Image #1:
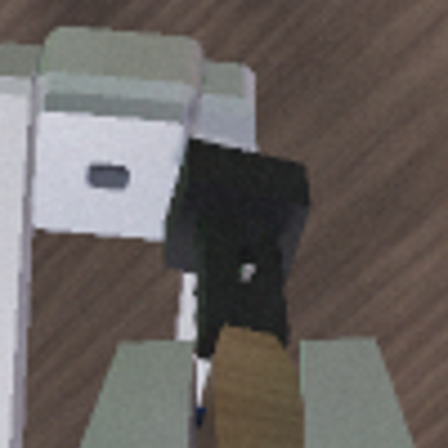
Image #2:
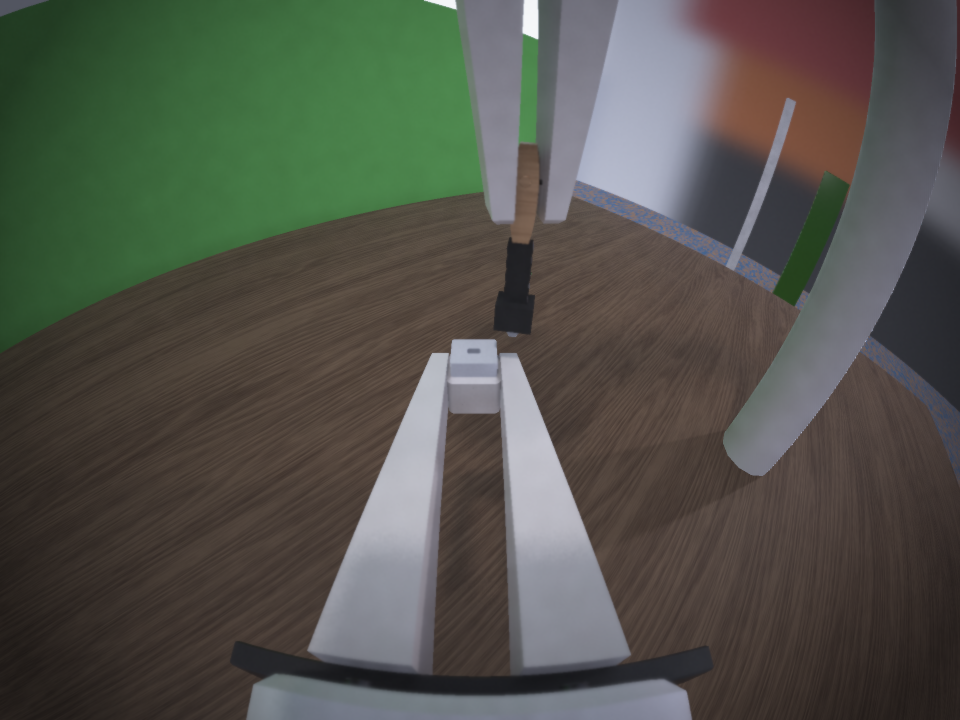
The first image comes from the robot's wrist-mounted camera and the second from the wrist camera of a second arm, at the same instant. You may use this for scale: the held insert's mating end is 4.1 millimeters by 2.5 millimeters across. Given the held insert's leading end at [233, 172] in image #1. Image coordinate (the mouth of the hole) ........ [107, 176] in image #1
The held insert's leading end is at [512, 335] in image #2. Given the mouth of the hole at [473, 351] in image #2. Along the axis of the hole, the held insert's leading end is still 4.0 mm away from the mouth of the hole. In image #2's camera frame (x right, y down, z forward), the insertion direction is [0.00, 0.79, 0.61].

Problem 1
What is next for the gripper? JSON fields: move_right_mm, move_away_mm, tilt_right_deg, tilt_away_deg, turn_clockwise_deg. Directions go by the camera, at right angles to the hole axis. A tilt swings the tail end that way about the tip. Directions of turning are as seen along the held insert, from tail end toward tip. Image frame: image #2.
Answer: {"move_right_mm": -13.3, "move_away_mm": -4.3, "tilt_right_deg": -2, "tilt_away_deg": 1, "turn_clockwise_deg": -9}
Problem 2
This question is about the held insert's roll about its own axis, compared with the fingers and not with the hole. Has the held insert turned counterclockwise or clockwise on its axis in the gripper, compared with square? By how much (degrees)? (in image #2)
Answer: Unclear from this view: somewhere between 35° clockwise and 4° clockwise. A closer look or another angle would help.
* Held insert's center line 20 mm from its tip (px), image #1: [238, 265]
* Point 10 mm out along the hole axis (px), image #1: [101, 218]
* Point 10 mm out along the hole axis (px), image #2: [473, 326]
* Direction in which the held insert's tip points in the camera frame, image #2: [-0.03, 0.78, 0.63]
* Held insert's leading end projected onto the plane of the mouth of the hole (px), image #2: [511, 344]
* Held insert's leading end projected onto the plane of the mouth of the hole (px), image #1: [233, 157]
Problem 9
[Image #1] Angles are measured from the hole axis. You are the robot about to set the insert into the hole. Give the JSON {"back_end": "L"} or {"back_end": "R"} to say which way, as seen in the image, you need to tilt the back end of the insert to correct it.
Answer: {"back_end": "L"}
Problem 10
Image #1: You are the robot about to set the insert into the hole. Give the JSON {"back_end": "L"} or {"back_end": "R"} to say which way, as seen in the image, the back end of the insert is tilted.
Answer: {"back_end": "R"}
